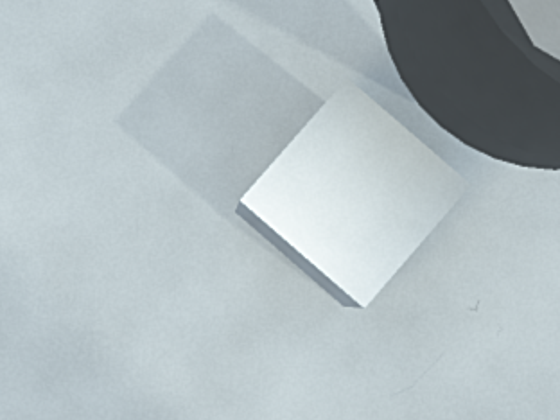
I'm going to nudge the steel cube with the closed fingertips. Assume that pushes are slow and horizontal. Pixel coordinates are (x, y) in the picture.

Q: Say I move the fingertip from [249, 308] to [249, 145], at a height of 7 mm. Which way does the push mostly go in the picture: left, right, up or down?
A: up

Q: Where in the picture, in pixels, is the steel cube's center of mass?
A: [345, 199]

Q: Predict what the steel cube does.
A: It slides, and turns clockwise by about 35° (seen from above).
